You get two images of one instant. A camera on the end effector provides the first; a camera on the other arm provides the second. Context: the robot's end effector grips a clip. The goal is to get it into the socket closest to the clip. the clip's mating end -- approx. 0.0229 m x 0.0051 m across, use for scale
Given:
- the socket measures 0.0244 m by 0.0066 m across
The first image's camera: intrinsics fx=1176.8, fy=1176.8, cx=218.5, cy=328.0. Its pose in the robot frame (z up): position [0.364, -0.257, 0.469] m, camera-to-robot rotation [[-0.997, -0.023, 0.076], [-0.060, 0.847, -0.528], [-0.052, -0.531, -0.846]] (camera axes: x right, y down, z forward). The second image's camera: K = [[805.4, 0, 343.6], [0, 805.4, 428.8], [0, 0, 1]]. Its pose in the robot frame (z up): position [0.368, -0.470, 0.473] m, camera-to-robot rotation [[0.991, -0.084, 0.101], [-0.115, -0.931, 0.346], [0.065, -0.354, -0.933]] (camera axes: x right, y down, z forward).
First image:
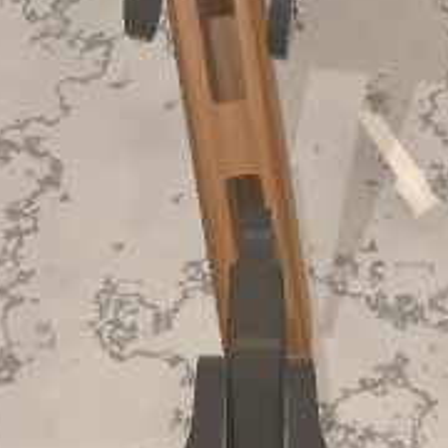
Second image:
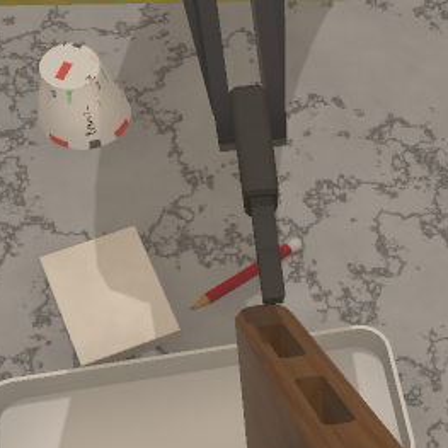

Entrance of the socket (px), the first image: (252, 242)
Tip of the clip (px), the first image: (256, 262)
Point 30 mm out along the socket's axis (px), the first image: (242, 267)
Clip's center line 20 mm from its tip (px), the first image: (255, 324)
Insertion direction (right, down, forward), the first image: [0.08, -0.20, 0.98]
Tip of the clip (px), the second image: (273, 301)
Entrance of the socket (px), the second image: (281, 339)
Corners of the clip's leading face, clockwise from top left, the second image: (263, 299), (285, 296), (283, 303), (263, 305)
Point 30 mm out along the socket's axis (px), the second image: (272, 212)
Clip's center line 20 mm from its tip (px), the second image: (262, 216)
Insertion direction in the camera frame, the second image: [0.03, 0.90, 0.44]
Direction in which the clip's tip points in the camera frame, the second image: [0.12, 0.99, 0.09]
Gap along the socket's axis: 8.9 mm
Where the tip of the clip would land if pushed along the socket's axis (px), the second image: (276, 337)
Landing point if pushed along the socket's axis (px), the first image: (258, 255)
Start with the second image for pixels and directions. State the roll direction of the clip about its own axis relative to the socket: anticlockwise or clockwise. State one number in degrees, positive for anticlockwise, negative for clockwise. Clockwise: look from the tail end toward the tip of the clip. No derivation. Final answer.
-9
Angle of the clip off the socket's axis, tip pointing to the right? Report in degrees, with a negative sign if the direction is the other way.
+3
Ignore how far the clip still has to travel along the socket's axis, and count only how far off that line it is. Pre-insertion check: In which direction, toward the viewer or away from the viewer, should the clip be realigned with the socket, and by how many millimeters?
Toward the viewer, 2.1 mm
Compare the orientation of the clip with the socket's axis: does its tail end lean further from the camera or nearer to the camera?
Further
